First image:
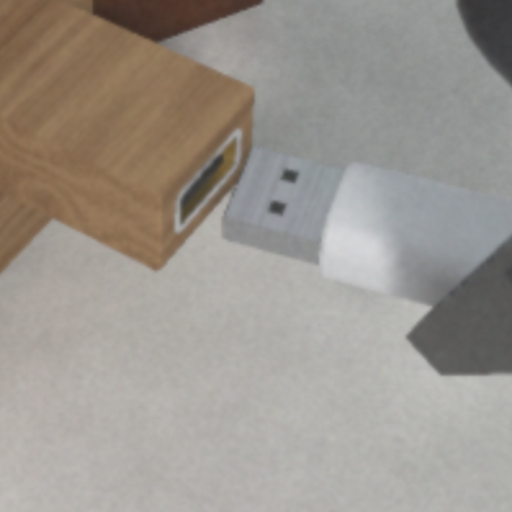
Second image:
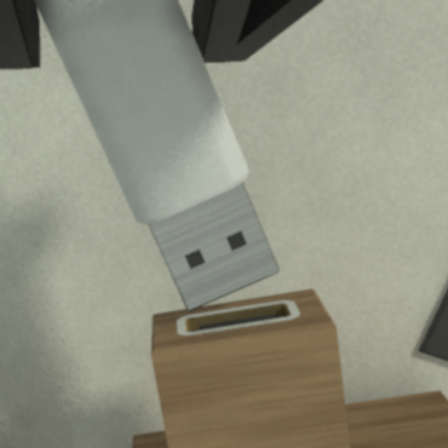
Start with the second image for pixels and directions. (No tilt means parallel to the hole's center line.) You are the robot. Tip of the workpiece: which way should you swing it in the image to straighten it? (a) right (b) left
b
